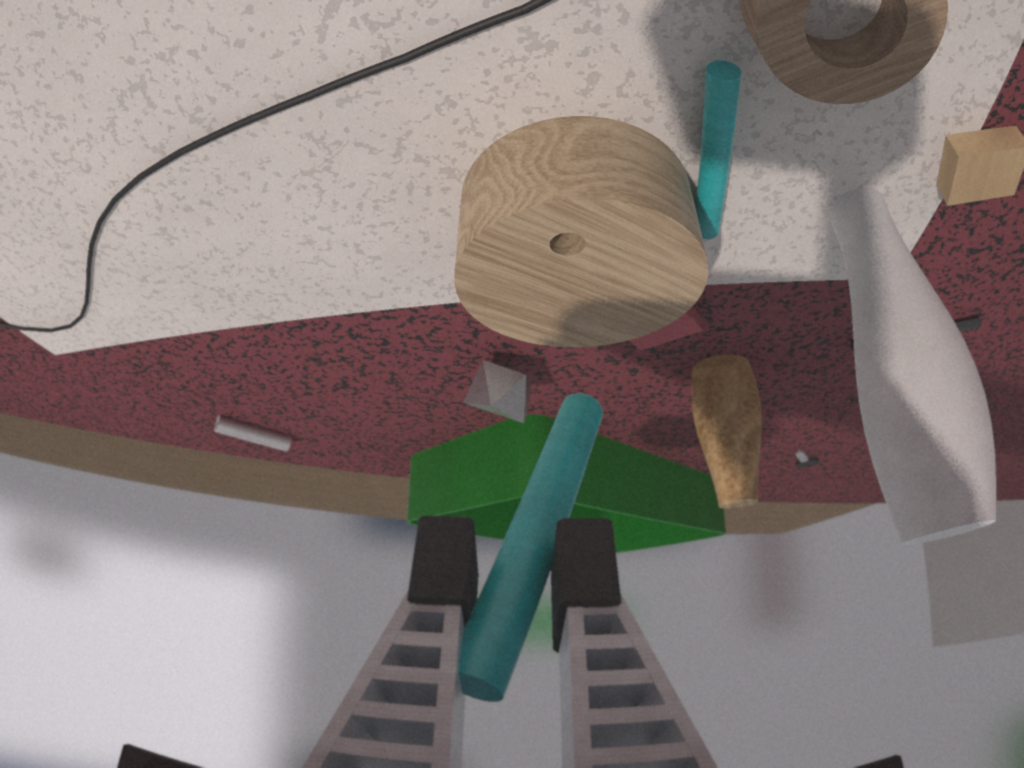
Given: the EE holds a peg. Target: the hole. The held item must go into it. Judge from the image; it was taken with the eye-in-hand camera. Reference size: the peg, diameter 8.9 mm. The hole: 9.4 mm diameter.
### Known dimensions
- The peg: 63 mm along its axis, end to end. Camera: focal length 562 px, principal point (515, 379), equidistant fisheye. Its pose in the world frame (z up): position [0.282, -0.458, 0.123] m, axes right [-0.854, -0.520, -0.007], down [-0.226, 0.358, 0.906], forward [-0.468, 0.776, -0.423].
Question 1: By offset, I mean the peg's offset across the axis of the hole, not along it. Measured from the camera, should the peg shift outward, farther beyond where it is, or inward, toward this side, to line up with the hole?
Outward
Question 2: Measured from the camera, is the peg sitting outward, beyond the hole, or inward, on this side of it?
Inward
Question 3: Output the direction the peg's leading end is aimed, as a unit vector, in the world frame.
[-0.50, 0.23, -0.84]
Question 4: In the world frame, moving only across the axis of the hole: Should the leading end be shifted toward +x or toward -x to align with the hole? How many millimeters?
-x, 1 mm
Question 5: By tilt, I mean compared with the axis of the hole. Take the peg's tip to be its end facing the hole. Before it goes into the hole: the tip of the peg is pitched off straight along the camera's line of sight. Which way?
Away from the lens
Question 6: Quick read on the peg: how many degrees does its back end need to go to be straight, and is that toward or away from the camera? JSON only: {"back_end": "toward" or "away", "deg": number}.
{"back_end": "away", "deg": 30}
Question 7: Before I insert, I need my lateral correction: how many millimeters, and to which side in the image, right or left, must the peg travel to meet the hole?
1 mm, left
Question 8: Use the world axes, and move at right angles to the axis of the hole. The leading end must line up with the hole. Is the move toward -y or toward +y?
+y
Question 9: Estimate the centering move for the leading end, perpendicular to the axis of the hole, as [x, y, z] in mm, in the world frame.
[-1.2, 3.9, 0.0]
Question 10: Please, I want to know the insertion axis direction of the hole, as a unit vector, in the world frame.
[0.00, 0.00, -1.00]
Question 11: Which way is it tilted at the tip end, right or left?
right
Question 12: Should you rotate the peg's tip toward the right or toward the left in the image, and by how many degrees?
Toward the left, 15°
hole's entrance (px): (567, 244)
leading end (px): (582, 410)
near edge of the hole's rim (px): (566, 232)
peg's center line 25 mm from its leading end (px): (550, 496)
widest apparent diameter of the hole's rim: 37 px
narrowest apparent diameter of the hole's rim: 23 px
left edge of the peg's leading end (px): (561, 408)
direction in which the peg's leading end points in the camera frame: [0.31, -0.56, 0.76]
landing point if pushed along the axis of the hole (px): (572, 234)
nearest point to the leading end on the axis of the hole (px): (575, 417)
